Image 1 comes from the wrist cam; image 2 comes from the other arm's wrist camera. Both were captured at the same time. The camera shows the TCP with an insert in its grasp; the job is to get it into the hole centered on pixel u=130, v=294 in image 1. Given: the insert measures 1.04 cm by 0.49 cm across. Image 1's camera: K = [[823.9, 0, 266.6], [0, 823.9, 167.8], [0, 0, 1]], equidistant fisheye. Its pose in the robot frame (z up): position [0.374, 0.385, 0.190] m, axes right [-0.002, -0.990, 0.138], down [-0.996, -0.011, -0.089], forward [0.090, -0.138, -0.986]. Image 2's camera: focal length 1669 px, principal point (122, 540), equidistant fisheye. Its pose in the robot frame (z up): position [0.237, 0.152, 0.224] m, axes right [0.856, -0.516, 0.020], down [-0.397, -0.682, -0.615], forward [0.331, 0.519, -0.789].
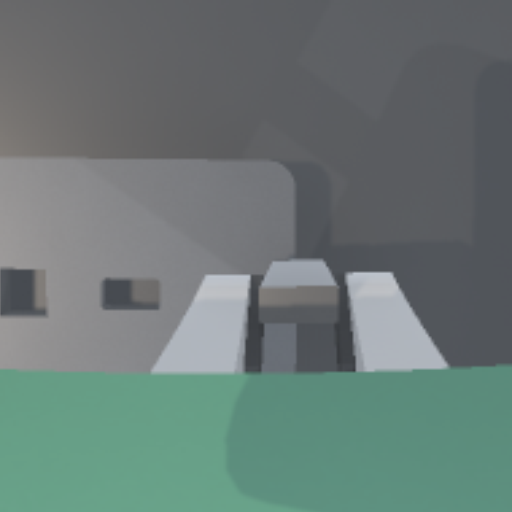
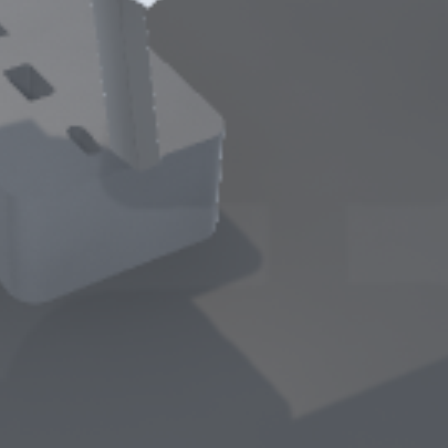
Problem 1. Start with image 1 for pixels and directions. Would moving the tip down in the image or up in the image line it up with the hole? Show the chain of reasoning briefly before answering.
Tip at (298, 272), hole at (130, 294)
Gap along the axis ≈ 2.3 mm
Pushed straight in, it lands at (296, 272)
Its miss has a component of 21.9 px up in the image
Scale that way ≈ 5.0 px/mm
Offset = 21.9 / 5.0 = 4.4 mm
Answer: Down
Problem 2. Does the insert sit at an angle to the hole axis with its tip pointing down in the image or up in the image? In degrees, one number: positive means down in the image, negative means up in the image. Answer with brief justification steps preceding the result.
Tip at (298, 272)
50 mm back along its center line: (298, 299)
If it were straight, that would be at (361, 285)
The difference has a component of 13.4 px down in the image
At about 7.15 px/mm, that's 13.4 / 7.15 = 1.9 mm
Its back end leans asin(1.9 / 50) = 2° that way, so its tip points up in the image
Answer: -2
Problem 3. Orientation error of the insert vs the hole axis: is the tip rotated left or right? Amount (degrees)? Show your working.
Tip at (298, 272)
50 mm back along its center line: (298, 299)
If it were straight, that would be at (361, 285)
The difference has a component of 61.1 px left
At about 7.02 px/mm, that's 61.1 / 7.02 = 8.7 mm
Its back end leans asin(8.7 / 50) = 10° that way, so its tip points right
Answer: Right, 10 degrees
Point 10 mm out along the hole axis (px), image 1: (129, 297)
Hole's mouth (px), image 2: (29, 82)
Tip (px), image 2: (135, 156)
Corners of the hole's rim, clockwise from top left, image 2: (0, 71), (28, 62), (57, 92), (29, 102)
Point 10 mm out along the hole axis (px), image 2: (28, 41)
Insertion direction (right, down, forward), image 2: [-0.02, 0.61, 0.79]
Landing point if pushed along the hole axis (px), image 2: (135, 165)
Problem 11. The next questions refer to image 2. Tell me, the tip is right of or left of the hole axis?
Right
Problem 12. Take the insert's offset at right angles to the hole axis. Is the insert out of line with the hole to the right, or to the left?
right
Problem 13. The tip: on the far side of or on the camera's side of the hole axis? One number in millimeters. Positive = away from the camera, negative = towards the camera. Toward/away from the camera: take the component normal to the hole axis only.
-26.5
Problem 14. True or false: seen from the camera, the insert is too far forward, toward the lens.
True
